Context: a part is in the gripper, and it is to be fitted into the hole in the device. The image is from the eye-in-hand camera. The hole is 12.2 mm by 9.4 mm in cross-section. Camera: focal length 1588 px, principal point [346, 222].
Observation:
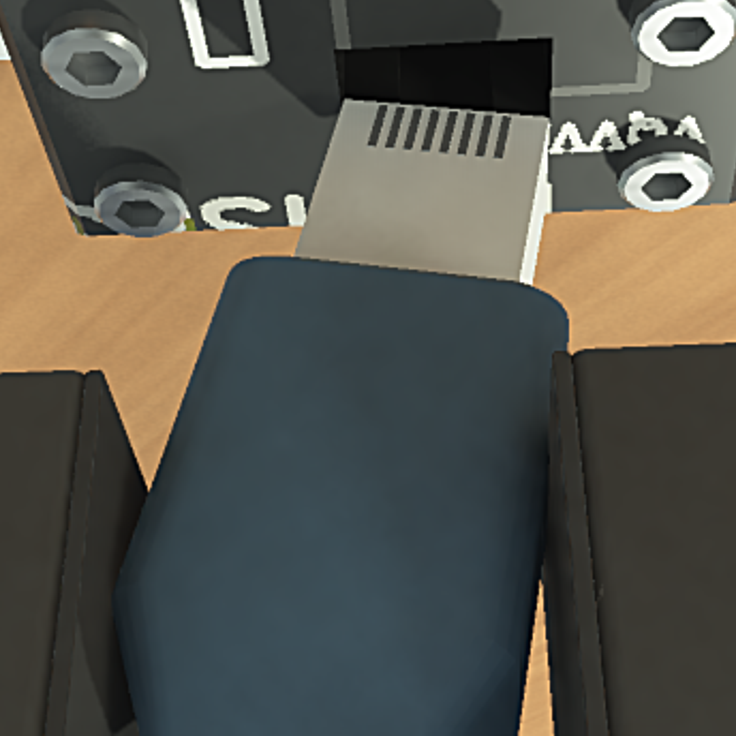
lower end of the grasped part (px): [447, 149]
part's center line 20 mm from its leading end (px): [380, 418]
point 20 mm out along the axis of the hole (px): [460, 387]
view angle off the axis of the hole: 49°
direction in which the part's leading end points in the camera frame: [0.21, -0.69, 0.69]
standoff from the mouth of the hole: 3.0 mm
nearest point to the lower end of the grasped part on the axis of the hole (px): [447, 126]
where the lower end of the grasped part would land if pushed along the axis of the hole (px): [445, 109]
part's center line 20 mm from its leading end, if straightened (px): [462, 461]
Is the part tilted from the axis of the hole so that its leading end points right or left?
right
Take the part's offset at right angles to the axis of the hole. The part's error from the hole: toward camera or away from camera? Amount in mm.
Away from camera, 2.1 mm.
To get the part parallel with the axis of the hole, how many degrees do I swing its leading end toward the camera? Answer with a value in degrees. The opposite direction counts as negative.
+10
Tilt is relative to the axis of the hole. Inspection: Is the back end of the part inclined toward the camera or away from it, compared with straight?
The back end is inclined 10° toward the camera.
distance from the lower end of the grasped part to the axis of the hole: 2.1 mm
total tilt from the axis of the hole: 15°
